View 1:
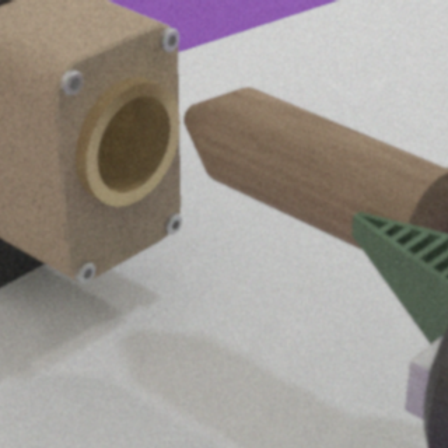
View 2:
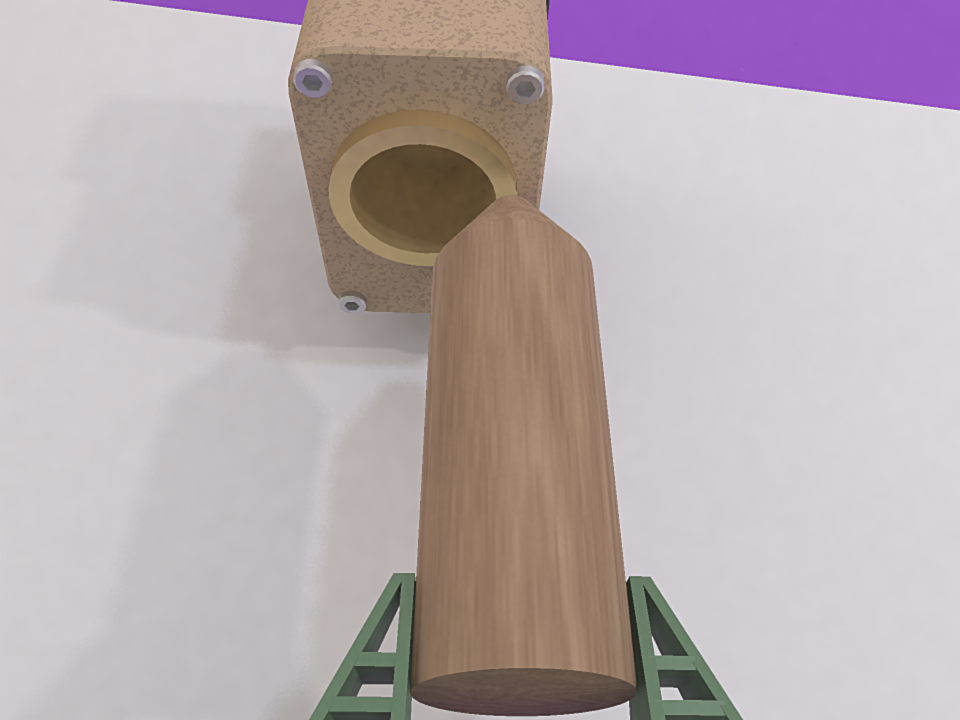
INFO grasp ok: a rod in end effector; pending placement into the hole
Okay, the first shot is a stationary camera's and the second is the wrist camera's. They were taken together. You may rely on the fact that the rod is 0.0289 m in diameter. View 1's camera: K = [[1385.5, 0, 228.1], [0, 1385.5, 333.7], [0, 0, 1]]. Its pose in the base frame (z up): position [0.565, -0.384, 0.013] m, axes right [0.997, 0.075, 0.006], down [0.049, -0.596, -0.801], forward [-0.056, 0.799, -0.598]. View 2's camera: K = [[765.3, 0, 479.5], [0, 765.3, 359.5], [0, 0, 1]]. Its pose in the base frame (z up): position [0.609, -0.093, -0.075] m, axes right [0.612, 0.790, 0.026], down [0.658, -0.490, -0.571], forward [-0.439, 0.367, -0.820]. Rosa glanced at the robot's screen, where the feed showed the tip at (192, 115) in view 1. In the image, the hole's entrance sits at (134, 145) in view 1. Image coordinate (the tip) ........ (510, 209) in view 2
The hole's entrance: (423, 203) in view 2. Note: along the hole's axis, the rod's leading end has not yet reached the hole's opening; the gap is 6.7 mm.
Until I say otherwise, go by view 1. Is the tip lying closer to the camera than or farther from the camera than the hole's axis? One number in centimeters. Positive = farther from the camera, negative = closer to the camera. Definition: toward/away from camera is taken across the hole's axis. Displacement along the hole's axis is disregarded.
1.05
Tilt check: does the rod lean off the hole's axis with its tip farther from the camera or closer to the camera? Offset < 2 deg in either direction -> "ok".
ok
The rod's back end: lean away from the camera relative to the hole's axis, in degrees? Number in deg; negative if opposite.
0
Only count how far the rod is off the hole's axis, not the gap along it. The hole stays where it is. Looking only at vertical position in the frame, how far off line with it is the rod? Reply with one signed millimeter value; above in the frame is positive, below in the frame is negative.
+14.8 mm
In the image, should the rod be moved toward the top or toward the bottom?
Bottom
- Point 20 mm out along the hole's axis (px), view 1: (183, 168)
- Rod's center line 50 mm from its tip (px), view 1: (323, 174)
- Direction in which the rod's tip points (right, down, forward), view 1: [-0.74, -0.41, 0.54]
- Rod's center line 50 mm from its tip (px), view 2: (516, 436)
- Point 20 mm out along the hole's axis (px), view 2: (417, 277)
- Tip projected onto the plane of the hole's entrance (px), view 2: (510, 185)
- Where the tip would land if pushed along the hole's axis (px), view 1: (176, 108)
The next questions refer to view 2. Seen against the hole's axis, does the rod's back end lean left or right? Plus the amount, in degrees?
0 deg
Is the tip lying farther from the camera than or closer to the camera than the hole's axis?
Closer
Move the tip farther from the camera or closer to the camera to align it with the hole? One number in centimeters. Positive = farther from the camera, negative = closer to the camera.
0.55
